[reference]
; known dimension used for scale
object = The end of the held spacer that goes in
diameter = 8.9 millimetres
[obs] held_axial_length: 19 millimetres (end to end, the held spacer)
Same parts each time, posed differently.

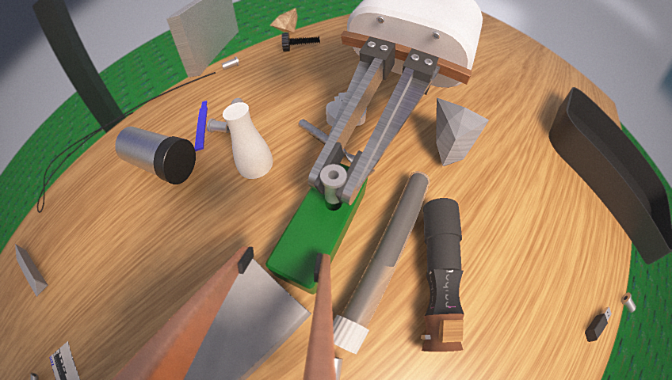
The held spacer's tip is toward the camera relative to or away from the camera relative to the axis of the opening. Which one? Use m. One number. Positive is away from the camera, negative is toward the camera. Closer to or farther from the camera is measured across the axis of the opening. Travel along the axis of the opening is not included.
0.0000
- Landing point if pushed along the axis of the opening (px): (333, 203)
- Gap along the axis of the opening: 0.0074 m

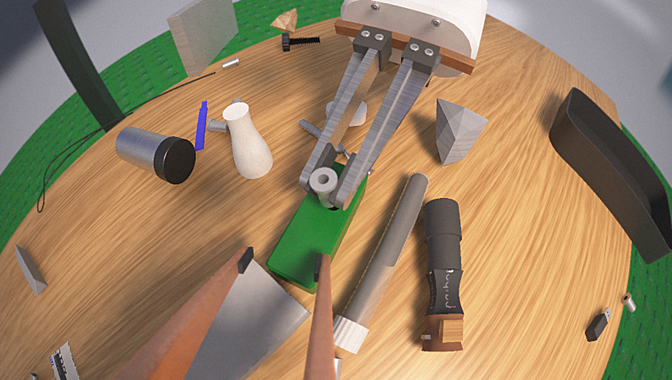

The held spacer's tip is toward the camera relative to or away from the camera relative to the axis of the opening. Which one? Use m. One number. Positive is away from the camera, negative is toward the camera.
-0.0044
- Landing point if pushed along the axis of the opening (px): (329, 210)
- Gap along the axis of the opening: 0.0119 m

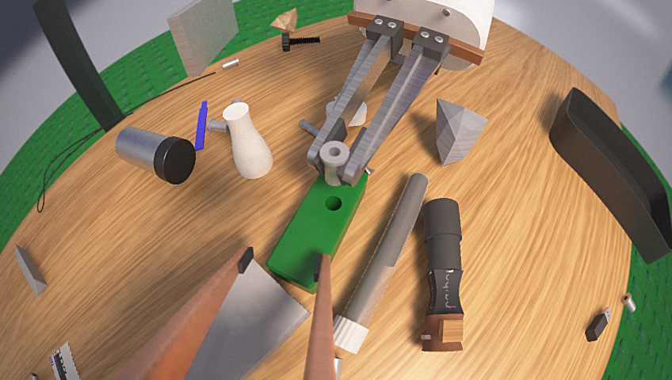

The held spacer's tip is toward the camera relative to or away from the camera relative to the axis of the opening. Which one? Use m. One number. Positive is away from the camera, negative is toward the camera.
0.0012
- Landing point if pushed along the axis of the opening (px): (334, 201)
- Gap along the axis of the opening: 0.0220 m

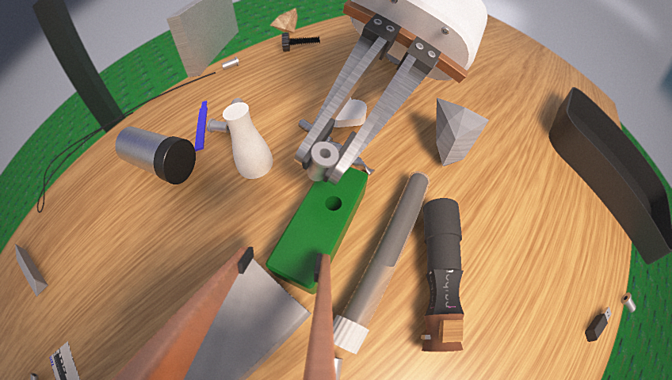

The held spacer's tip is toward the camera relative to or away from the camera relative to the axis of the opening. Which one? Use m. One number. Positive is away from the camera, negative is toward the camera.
0.0067
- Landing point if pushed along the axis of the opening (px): (318, 193)
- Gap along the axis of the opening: 0.0191 m

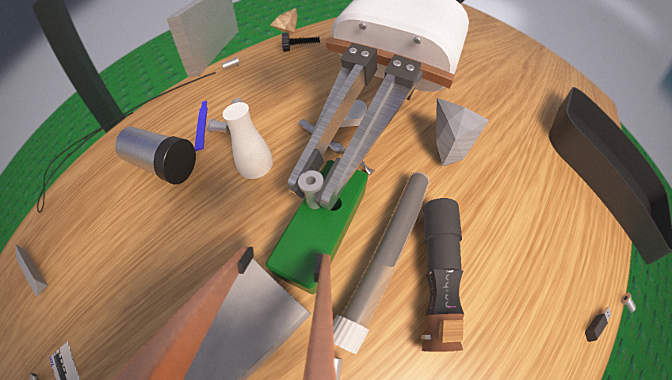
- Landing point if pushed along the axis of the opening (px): (315, 203)
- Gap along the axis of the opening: 0.0021 m

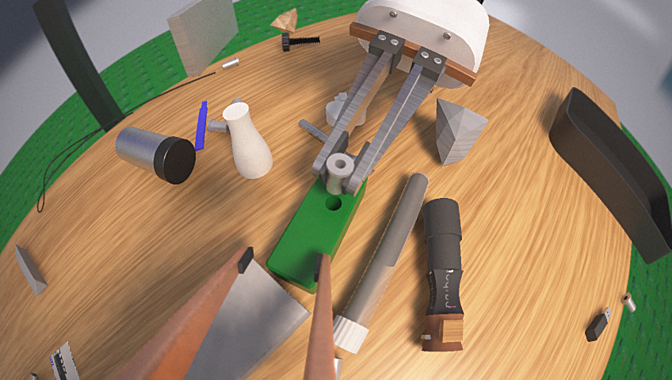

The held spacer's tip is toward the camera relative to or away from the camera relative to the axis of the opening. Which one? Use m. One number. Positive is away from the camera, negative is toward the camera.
0.0014
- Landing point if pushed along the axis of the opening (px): (335, 201)
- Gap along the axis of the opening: 0.0140 m

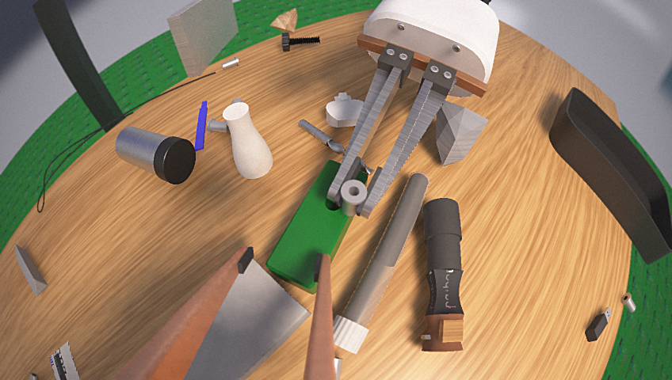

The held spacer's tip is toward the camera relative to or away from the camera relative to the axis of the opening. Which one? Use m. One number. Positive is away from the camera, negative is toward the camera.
-0.0039
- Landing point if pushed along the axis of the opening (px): (349, 210)
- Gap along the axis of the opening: 0.0027 m

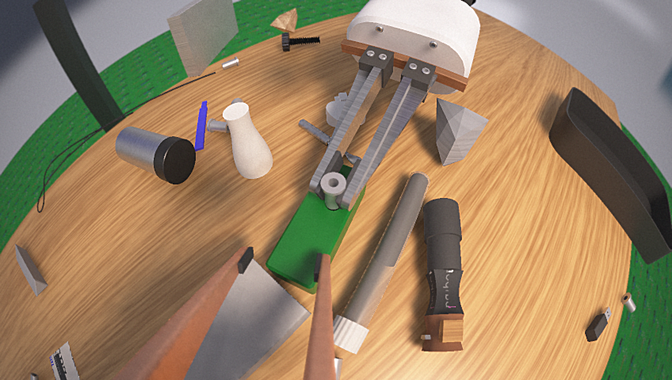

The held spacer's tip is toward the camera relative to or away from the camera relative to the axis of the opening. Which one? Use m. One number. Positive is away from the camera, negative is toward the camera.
0.0000
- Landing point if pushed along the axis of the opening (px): (333, 203)
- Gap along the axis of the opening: 0.0013 m
